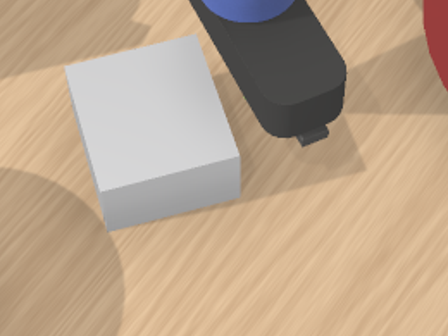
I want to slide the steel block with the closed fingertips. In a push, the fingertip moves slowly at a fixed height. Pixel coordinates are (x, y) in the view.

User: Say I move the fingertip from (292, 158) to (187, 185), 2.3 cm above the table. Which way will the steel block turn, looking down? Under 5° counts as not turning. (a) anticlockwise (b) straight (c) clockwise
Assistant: c
